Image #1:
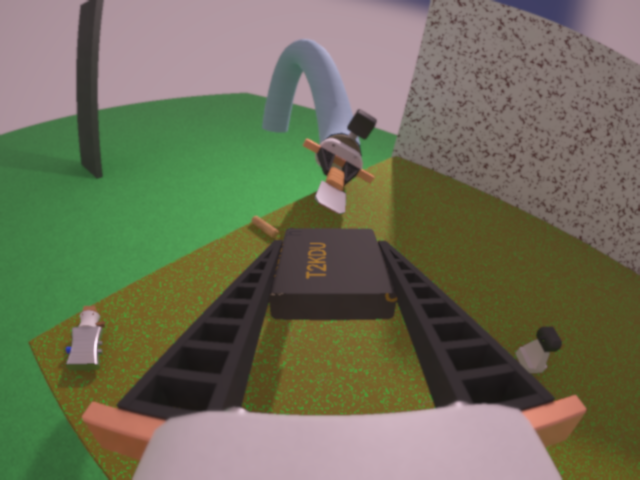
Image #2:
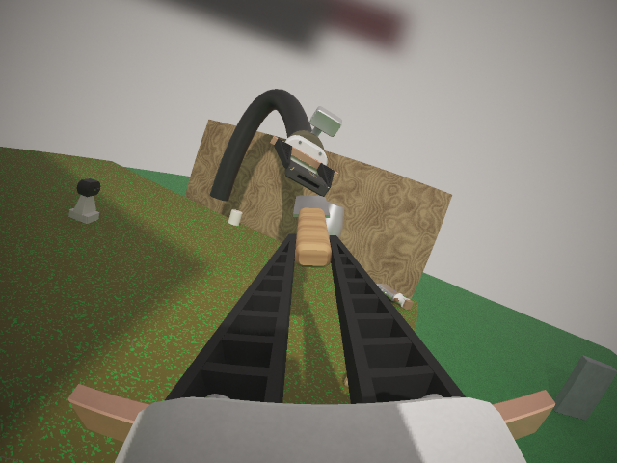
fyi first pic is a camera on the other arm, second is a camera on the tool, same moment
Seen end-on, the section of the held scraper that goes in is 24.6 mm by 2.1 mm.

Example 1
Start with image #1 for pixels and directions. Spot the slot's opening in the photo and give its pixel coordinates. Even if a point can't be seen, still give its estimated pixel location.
[328, 237]
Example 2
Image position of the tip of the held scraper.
[329, 208]
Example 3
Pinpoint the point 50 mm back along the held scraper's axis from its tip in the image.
[332, 191]
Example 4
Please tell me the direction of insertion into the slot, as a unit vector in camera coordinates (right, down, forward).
[0.00, 0.40, -0.91]
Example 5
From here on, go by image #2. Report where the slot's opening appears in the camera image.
[308, 181]
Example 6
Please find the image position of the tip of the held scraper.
[310, 196]
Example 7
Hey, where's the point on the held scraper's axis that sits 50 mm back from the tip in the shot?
[311, 211]
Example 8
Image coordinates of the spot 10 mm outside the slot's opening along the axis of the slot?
[309, 183]
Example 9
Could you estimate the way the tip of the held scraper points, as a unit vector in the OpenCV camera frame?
[0.00, -0.31, 0.95]
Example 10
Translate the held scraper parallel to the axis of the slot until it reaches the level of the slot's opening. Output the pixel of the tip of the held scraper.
[305, 183]
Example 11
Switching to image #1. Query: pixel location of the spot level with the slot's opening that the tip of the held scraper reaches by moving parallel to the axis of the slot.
[331, 241]
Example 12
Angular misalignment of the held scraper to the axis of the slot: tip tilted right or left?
Left
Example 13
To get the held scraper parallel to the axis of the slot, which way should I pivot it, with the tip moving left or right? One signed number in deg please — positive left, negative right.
-5
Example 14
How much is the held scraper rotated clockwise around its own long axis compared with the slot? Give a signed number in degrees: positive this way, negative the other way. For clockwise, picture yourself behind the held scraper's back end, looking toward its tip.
-28
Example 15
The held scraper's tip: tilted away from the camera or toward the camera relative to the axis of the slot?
Toward
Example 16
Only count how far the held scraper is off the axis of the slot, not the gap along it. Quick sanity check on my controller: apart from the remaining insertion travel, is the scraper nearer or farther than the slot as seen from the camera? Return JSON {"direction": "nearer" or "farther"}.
{"direction": "farther"}
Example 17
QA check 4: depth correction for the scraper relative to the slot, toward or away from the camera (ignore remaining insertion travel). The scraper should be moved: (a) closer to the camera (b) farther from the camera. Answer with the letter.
a
